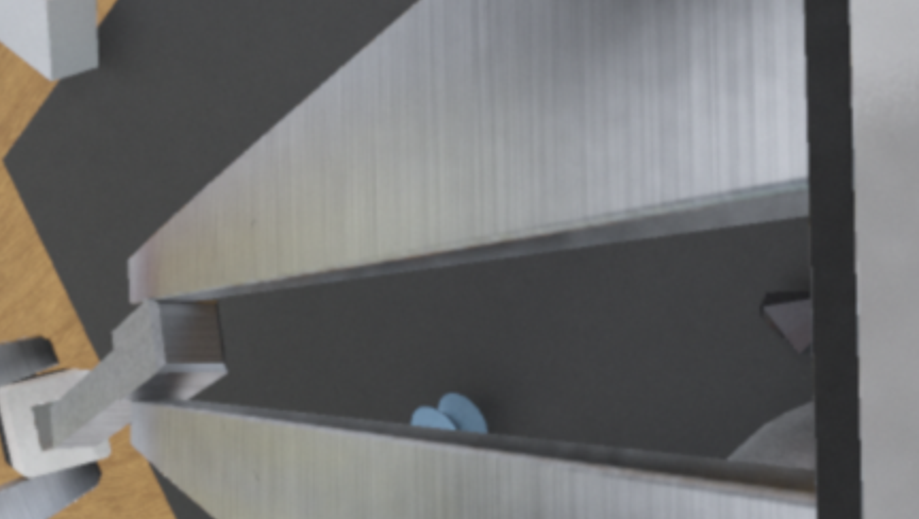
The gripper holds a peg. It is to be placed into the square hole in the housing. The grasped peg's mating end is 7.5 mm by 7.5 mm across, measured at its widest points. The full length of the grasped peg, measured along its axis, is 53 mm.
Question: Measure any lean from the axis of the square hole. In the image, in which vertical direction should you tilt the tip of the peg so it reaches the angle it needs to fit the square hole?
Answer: Up
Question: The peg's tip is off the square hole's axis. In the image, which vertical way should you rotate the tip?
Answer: Up
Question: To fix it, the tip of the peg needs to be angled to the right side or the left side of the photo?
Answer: It needs to be angled to the right side.
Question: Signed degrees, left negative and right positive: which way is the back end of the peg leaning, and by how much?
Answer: +6°
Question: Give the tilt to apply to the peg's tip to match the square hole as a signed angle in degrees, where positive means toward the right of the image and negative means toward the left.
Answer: +6°
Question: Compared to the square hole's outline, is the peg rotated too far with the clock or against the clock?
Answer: with
